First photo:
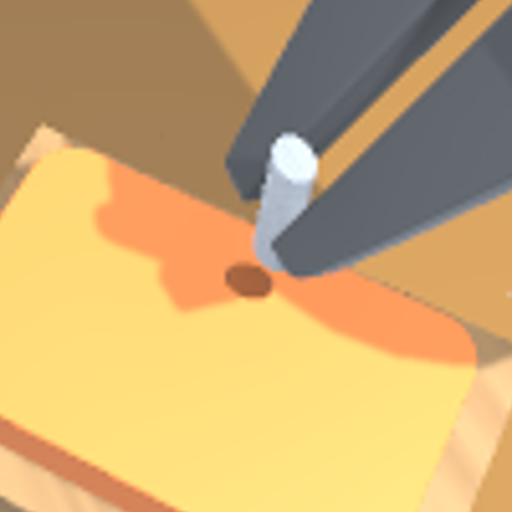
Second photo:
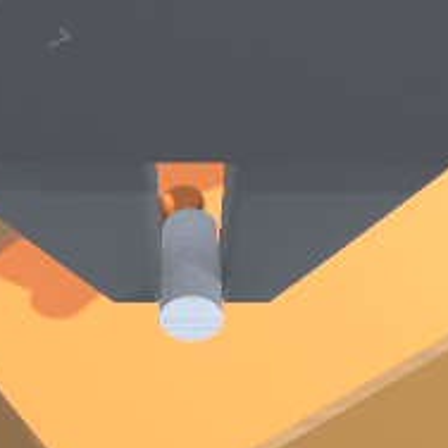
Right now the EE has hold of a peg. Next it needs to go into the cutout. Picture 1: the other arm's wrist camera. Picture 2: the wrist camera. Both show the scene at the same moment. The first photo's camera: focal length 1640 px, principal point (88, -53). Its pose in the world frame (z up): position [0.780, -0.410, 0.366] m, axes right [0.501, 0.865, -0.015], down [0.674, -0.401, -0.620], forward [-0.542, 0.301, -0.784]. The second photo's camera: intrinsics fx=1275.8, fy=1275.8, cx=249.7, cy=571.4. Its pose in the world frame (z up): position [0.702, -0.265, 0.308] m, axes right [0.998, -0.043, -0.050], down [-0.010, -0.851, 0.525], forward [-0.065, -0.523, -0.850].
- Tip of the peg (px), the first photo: (272, 249)
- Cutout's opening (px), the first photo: (249, 280)
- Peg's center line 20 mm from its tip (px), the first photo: (284, 200)
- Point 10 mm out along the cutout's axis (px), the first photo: (253, 253)
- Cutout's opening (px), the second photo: (179, 209)
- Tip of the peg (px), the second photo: (190, 228)
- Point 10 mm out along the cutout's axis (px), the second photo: (173, 227)
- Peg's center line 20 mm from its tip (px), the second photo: (191, 276)
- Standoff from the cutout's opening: 15.4 mm
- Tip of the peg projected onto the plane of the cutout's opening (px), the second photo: (199, 200)
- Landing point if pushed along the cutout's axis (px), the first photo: (266, 291)

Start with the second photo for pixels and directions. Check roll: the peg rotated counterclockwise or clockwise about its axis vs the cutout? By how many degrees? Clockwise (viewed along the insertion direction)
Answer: 35° clockwise

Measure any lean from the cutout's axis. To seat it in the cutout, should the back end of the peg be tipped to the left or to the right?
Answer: left

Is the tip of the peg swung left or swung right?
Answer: It's swung left.

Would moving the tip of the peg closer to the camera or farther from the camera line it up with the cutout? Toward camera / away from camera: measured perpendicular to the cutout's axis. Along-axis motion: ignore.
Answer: Farther

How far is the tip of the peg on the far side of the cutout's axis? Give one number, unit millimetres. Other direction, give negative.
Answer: -2.5
